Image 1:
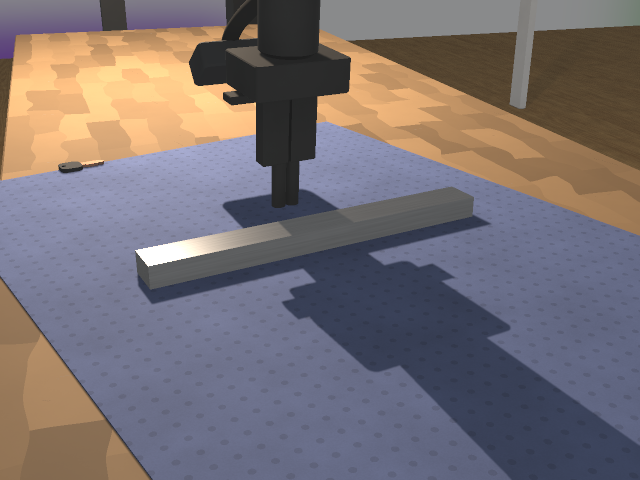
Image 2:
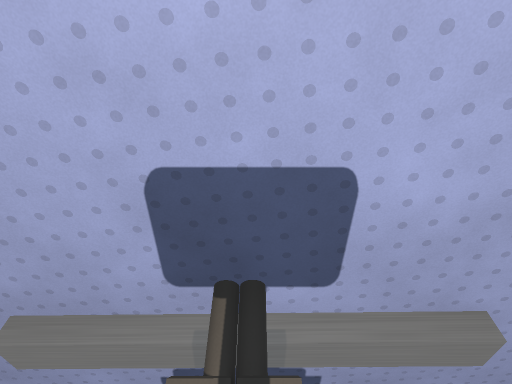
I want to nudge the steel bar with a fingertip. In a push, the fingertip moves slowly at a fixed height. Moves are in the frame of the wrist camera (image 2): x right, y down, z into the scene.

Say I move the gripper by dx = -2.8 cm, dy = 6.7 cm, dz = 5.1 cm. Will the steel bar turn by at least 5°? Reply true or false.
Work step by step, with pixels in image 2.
The push goes from [239, 286] to [198, 368].
In image 2, it goes mostly down.
The center of mass is at [245, 340]. Projected to the push's height, it's at [245, 346].
The push's line passes left of the center of mass.
Pushing down, left of the center of mass, turns it counterclockwise.
Answer: true
